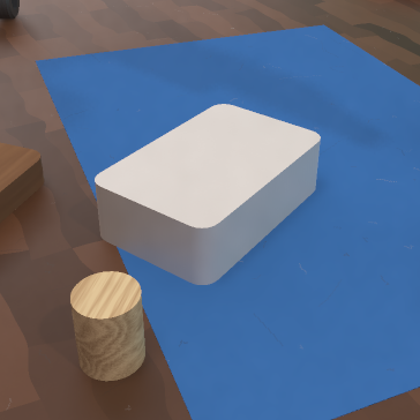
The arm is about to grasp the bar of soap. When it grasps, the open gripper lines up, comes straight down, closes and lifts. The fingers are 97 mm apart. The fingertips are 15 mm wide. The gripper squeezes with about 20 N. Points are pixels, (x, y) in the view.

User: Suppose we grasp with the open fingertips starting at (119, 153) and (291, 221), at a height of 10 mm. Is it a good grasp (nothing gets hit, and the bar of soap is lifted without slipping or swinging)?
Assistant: Yes
